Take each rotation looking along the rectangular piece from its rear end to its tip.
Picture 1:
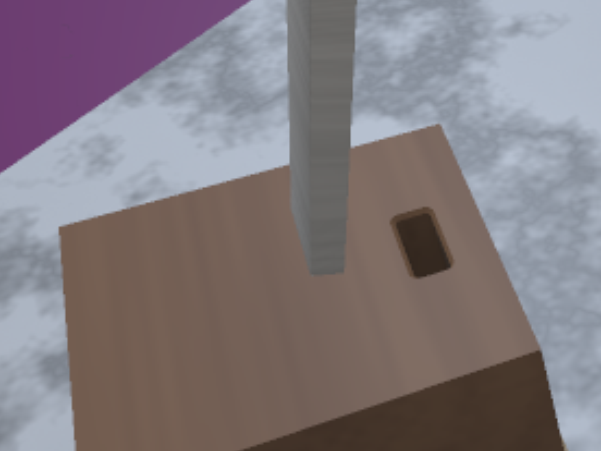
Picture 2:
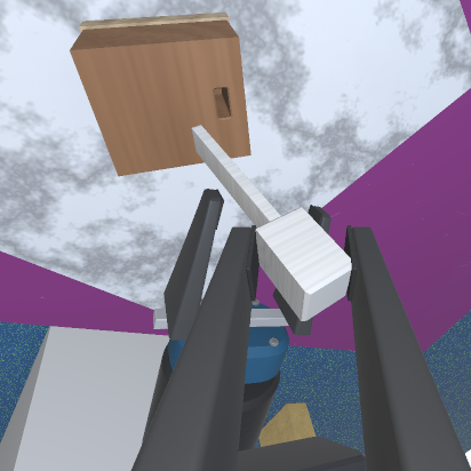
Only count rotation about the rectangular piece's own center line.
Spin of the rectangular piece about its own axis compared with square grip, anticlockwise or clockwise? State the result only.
clockwise
